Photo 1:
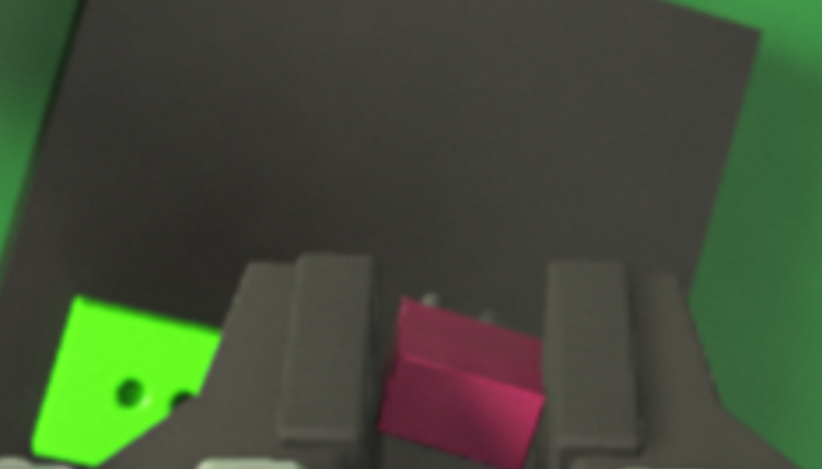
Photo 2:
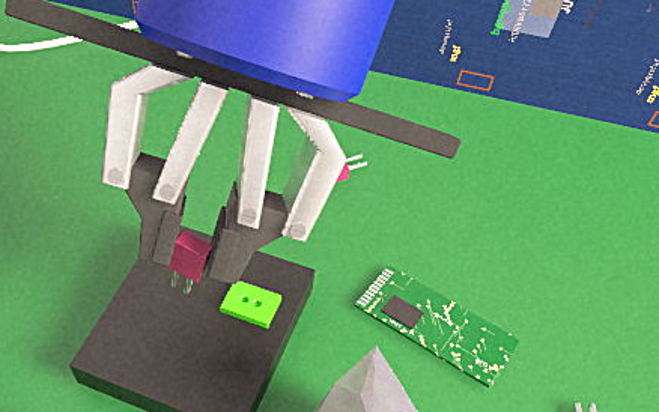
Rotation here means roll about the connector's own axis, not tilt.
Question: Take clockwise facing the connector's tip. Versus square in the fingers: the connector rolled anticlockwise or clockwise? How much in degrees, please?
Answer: anticlockwise, 16°

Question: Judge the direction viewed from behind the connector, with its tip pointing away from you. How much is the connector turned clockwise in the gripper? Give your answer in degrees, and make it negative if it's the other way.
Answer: 16

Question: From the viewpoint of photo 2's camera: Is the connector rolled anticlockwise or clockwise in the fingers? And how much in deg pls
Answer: clockwise, 16°
